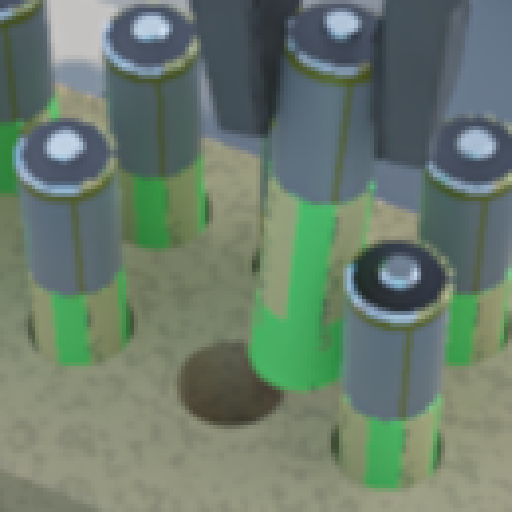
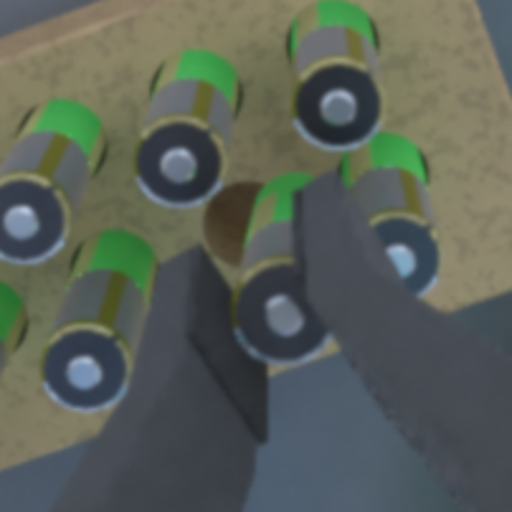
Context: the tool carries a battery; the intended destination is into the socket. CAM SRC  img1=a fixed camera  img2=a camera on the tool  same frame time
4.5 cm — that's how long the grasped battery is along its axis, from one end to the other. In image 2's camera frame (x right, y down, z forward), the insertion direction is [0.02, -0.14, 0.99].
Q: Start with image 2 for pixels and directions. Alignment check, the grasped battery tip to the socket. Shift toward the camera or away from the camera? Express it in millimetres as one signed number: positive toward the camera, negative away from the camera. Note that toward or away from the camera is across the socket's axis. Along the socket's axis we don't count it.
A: -4.5
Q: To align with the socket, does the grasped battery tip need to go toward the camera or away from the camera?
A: Away
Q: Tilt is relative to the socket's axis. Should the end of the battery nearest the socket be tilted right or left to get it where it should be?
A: left
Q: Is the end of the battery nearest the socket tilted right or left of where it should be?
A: right
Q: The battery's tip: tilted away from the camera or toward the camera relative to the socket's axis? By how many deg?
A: Away, 7°
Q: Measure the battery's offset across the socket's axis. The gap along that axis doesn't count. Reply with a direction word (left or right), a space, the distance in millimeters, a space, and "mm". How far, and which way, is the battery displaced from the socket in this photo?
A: right 6.1 mm
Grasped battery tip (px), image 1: x=298, y=358
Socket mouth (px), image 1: x=231, y=383
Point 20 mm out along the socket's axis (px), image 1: x=229, y=266
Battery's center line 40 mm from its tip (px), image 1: x=336, y=66
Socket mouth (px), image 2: x=248, y=225
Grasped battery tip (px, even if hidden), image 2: x=296, y=213
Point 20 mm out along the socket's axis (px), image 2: x=242, y=285
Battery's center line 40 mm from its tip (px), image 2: x=285, y=301
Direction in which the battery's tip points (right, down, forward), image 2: [0.04, -0.01, 1.00]
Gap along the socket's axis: 6.8 mm
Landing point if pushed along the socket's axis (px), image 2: x=296, y=194
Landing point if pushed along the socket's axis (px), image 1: x=297, y=396
